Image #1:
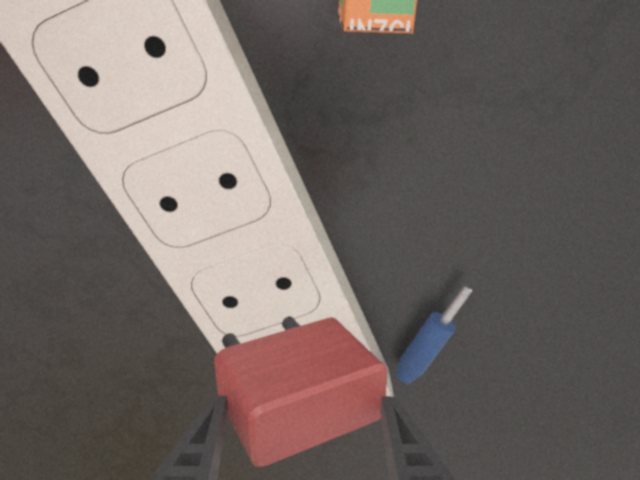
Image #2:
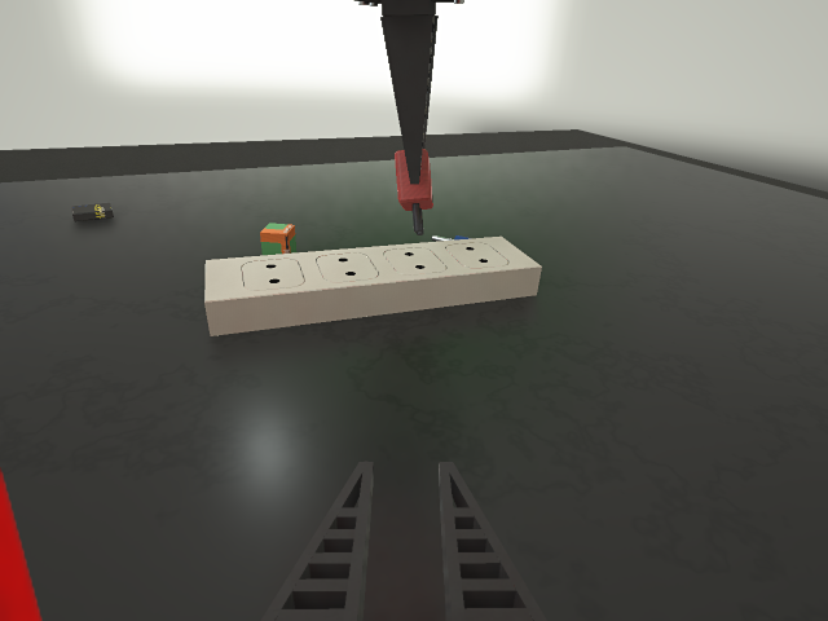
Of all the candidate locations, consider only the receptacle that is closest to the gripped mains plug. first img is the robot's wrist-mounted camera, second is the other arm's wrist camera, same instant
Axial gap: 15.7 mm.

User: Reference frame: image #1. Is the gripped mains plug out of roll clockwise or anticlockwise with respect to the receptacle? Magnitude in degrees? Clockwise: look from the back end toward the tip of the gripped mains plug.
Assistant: clockwise, 22.9 degrees
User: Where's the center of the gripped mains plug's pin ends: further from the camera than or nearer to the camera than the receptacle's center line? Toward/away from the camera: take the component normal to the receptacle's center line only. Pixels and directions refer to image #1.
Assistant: further
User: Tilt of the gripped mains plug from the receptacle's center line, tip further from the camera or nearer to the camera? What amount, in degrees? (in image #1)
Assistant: further, 12.3 degrees
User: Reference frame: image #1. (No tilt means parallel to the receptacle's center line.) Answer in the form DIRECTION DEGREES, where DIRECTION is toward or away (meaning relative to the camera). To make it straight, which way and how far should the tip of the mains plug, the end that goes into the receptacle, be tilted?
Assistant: toward 12.3
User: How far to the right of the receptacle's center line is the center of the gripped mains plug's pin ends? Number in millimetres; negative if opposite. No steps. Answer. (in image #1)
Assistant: 1.6
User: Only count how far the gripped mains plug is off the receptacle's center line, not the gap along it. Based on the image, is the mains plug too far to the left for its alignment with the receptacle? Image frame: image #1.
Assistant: No
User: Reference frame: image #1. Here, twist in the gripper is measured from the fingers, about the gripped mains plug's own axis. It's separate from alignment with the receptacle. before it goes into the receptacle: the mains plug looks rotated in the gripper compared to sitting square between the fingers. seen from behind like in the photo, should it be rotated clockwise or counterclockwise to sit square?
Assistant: clockwise
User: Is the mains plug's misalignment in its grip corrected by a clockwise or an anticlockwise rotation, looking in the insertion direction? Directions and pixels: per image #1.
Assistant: Clockwise
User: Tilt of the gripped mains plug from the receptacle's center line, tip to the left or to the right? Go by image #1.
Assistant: left
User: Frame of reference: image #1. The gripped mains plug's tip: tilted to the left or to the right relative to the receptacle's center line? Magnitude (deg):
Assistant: left, 23.6 degrees
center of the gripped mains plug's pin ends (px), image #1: [258, 329]
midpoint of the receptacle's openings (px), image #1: [256, 293]
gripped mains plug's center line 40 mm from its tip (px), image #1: [320, 411]
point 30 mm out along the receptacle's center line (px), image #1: [250, 359]
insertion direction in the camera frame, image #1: [-0.05, -0.53, 0.85]
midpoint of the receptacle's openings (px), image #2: [414, 260]
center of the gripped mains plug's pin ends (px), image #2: [419, 233]
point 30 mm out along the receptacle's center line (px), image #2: [417, 209]
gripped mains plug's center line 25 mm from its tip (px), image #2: [415, 188]
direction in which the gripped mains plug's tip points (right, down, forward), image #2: [0.08, 0.99, 0.06]
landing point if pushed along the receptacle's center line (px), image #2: [417, 259]
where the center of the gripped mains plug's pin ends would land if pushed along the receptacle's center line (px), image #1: [261, 297]
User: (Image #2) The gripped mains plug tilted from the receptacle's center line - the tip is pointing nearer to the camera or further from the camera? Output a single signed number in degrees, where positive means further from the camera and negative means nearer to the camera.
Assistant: -25.4
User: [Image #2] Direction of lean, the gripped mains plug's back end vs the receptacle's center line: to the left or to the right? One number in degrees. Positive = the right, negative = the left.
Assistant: -7.7
